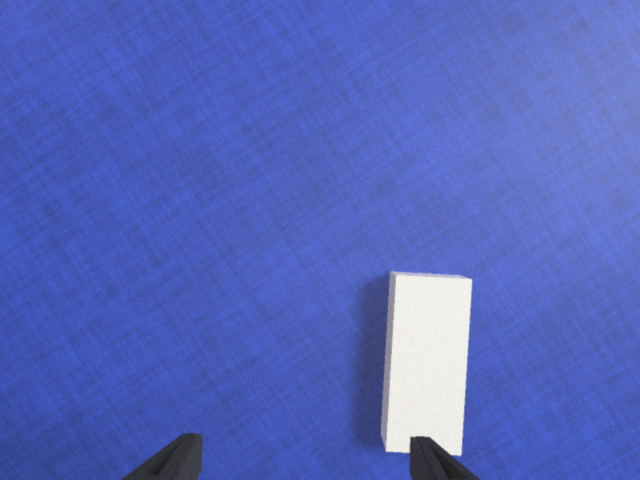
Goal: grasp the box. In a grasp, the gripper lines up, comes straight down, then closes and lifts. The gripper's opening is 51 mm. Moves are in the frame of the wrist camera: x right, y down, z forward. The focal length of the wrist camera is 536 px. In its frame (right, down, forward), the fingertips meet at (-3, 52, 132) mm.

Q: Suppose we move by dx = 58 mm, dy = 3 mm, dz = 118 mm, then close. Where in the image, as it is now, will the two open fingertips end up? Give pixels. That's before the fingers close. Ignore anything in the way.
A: (381, 357) and (490, 358)

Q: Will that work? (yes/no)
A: yes

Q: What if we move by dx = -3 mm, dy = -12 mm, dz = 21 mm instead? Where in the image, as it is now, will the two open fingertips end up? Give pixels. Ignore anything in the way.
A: (208, 379) and (386, 381)

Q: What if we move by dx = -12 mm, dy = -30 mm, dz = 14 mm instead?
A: (170, 321) and (356, 323)

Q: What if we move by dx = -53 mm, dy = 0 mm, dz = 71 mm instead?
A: (104, 377) and (239, 379)
